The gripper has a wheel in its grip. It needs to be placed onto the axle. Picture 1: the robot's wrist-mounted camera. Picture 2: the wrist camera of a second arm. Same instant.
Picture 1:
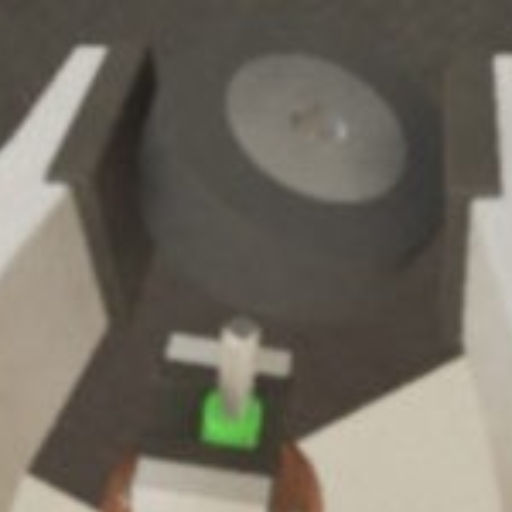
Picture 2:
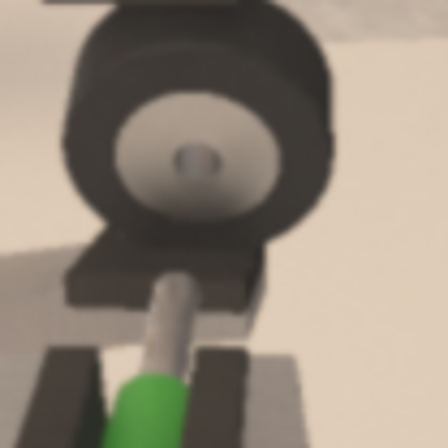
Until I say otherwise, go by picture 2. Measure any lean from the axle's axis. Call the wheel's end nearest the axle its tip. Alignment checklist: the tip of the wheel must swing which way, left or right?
left

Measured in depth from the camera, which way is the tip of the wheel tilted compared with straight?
Away from the camera

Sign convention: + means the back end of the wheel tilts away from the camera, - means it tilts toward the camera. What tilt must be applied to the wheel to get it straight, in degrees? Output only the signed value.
+15

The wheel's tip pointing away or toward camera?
away

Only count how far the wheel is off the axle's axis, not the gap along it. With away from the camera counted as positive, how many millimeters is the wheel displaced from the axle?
-3 mm

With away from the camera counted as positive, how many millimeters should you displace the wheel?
3 mm
